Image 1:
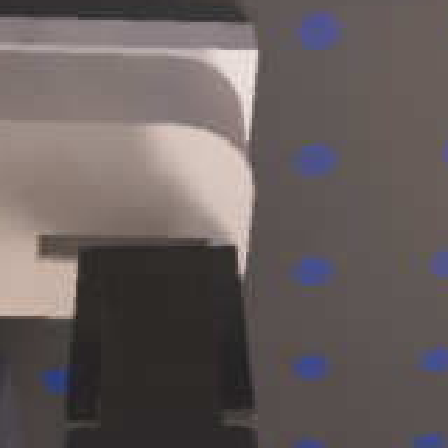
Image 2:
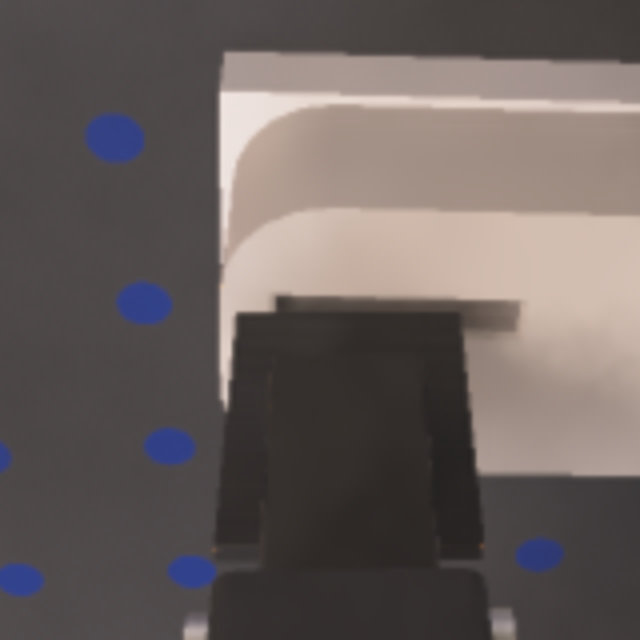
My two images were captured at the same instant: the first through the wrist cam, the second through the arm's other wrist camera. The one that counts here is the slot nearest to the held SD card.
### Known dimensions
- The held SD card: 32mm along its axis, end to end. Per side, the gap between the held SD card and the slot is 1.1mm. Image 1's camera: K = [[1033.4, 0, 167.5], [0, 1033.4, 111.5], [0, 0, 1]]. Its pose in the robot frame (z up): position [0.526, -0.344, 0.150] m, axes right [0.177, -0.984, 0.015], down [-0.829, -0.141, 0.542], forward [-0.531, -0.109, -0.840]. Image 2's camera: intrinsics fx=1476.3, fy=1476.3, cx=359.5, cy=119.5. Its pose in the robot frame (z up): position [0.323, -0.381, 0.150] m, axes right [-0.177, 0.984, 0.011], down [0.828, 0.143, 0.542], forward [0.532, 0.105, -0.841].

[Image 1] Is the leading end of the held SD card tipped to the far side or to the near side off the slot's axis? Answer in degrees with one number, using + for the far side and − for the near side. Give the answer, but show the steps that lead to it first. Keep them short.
If it were straight, the held SD card would be seen about 40° from end-on
It's seen about 40° from end-on
Its rear end leans 40 - 40 = 0°
=> 0
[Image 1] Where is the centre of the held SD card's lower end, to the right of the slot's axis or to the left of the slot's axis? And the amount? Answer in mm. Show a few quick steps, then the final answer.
Leading end at (158, 250), slot at (123, 250)
Gap along the axis ≈ 0.1 mm
Pushed straight in, it lands at (158, 250)
Its miss has a component of 35.1 px right
Scale that way ≈ 6.54 px/mm
Offset = 35.1 / 6.54 = 5.4 mm
=> 5.4 mm right
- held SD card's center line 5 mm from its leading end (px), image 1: (158, 272)
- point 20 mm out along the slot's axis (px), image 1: (120, 346)
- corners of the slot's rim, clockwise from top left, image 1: (36, 237), (209, 241), (207, 262), (37, 259)
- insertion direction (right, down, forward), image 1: [-0.02, -0.54, 0.84]
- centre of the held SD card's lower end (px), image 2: (348, 318)
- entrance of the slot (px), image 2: (398, 317)
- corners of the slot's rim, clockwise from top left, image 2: (276, 299), (521, 305), (517, 335), (275, 329)
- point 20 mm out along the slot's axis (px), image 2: (404, 454)
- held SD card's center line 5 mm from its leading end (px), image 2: (348, 349)
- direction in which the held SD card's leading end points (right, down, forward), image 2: [-0.01, -0.54, 0.84]
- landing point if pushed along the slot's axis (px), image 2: (348, 317)
